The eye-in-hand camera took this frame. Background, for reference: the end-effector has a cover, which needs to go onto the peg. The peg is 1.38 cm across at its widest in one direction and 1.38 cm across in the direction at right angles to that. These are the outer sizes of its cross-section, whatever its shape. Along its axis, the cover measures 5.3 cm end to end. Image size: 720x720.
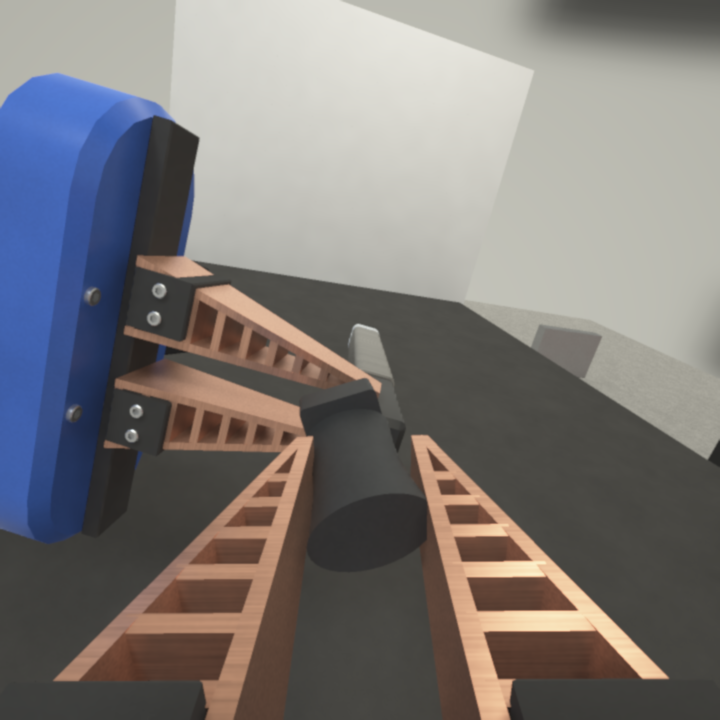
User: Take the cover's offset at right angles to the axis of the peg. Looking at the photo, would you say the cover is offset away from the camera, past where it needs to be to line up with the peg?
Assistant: No
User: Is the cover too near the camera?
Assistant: Yes
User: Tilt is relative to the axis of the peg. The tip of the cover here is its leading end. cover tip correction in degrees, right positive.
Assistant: 6.0
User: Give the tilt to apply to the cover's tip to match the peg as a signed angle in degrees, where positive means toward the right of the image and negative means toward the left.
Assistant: +6.0°
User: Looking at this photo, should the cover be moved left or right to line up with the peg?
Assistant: It should be moved right.
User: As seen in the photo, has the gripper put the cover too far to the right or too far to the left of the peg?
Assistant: It has put it too far to the left.
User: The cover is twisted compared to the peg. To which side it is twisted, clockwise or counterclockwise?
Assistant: Counterclockwise
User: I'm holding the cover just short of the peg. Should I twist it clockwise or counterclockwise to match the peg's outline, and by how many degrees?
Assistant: Clockwise, 31.7 degrees.
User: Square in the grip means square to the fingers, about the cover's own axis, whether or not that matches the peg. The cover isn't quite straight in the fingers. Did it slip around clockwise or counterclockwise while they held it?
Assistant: It slipped around counterclockwise, 14.2 degrees.
